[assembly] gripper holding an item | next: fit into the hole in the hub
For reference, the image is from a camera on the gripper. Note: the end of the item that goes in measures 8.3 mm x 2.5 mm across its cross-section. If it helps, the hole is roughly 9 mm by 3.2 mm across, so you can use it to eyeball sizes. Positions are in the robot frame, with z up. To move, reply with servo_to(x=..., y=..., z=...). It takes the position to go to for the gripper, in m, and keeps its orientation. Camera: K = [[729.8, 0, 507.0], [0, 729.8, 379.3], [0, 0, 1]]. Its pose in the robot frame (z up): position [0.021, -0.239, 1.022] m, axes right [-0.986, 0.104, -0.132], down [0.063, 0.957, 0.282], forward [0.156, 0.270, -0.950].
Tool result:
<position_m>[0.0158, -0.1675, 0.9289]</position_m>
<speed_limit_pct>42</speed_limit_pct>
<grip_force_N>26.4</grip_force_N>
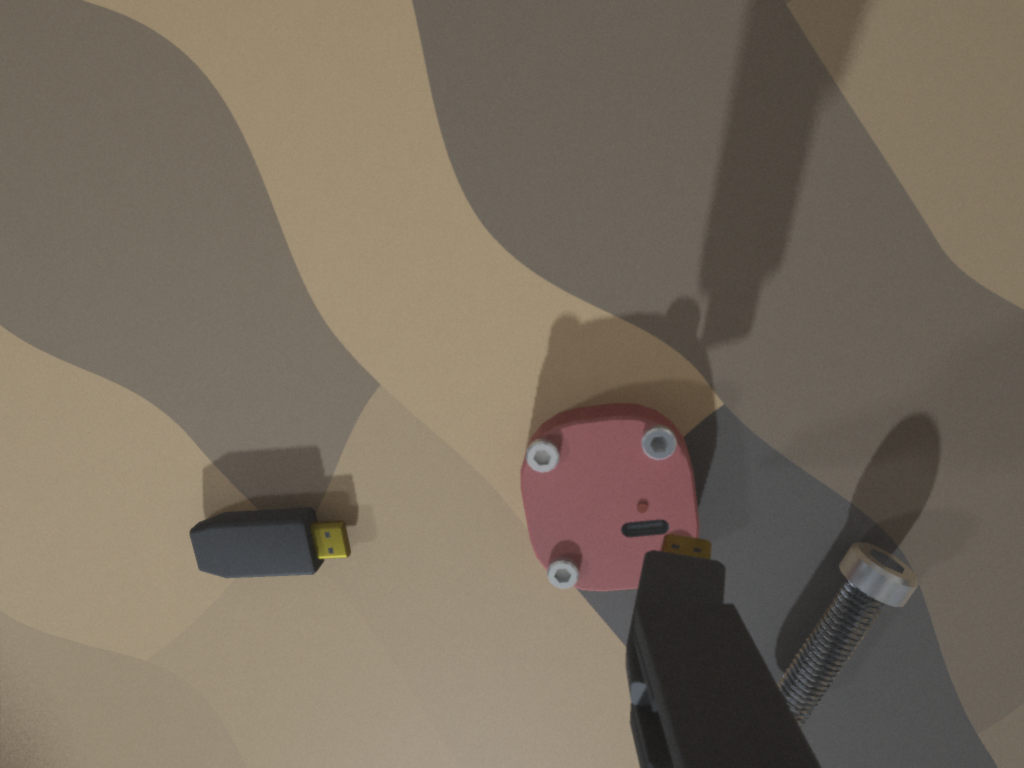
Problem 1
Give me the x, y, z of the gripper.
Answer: [0.0158, -0.1675, 0.9289]
